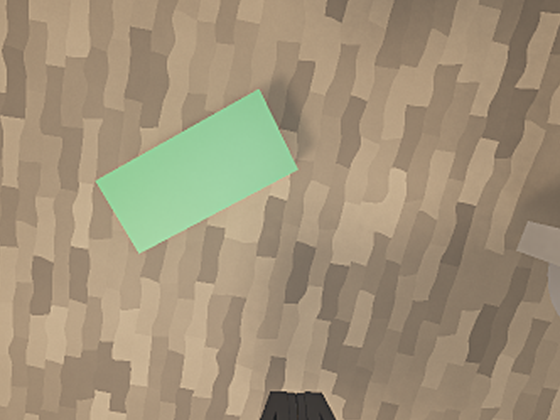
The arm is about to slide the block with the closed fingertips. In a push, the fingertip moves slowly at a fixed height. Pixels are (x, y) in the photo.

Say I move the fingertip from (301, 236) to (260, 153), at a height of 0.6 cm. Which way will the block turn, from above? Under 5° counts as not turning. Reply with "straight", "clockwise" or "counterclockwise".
counterclockwise
